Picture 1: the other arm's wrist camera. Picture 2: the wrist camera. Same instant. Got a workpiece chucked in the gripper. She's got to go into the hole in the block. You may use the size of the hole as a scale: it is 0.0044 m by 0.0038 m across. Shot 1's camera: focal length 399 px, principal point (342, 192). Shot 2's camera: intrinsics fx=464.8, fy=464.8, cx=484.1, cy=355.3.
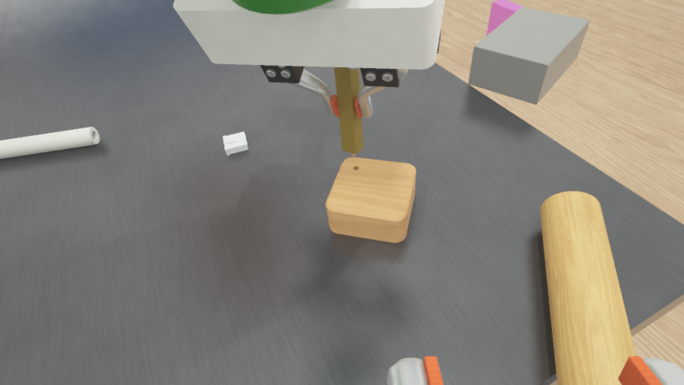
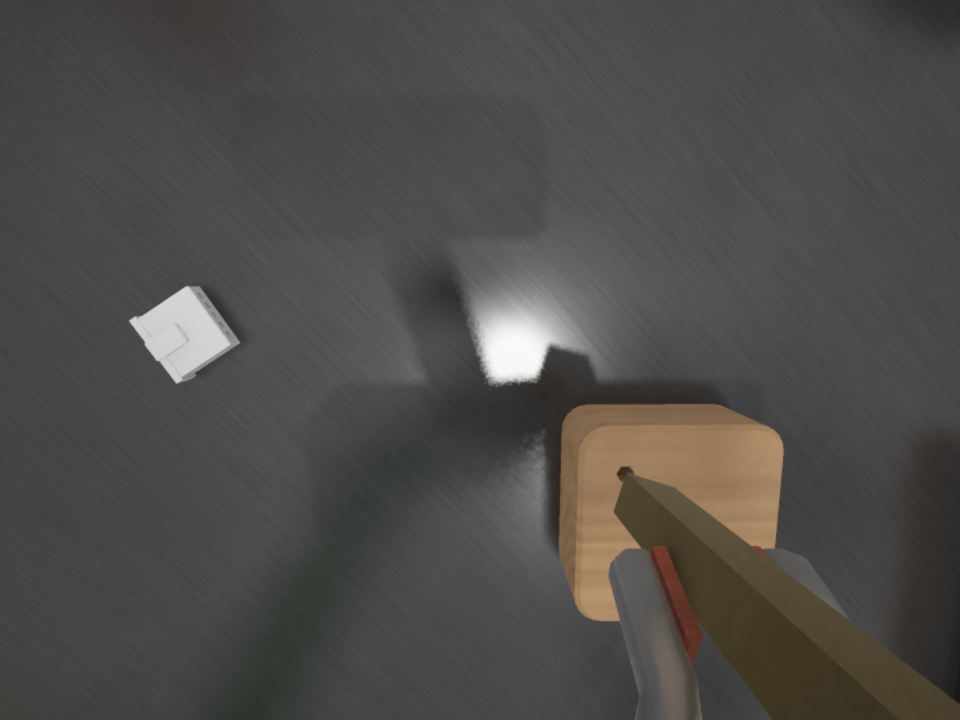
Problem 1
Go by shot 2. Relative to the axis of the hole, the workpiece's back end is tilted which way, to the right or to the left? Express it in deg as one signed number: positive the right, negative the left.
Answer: -1

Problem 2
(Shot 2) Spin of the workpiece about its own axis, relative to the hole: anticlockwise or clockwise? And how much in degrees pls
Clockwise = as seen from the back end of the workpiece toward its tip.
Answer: Clockwise, 18°

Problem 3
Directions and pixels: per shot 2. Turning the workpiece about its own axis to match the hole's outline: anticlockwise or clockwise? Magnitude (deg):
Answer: Anticlockwise, 18°

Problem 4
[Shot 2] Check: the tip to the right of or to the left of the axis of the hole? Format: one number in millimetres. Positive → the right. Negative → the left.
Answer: -1.3

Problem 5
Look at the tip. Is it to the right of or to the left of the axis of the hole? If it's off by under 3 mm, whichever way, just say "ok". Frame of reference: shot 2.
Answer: ok

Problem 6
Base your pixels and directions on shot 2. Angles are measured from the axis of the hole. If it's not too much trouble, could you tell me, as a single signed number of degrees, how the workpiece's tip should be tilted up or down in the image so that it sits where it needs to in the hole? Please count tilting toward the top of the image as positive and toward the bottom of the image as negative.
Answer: +6°

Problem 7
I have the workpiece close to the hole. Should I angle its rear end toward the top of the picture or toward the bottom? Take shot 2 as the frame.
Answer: Bottom
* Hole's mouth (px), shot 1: (356, 168)
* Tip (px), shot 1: (353, 154)
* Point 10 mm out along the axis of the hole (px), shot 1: (355, 156)
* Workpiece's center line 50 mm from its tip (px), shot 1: (347, 81)
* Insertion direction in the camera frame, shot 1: [0.09, 0.70, 0.71]
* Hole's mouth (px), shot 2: (625, 474)
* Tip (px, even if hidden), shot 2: (636, 492)
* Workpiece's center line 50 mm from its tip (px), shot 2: (790, 642)
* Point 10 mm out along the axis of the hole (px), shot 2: (640, 491)
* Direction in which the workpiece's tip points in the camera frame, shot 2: [-0.01, -0.03, 1.00]
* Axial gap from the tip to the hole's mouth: 11.0 mm
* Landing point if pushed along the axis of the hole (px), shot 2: (620, 473)
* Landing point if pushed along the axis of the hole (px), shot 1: (354, 167)
